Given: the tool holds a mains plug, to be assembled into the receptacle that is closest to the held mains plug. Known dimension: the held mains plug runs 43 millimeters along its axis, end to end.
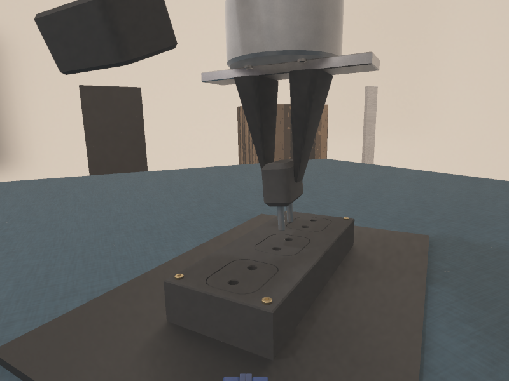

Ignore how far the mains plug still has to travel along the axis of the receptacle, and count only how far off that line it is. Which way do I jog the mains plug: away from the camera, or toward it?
toward

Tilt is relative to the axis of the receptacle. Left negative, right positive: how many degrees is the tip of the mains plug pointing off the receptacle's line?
4°

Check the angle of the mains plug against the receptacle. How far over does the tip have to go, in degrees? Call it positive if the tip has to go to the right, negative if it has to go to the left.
-4°

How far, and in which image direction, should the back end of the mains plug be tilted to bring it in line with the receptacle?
4° to the right

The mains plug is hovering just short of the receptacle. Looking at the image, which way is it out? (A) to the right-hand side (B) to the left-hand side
A

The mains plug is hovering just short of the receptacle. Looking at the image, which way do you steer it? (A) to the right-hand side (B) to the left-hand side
B

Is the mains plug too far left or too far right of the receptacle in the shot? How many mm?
Right, 2 mm
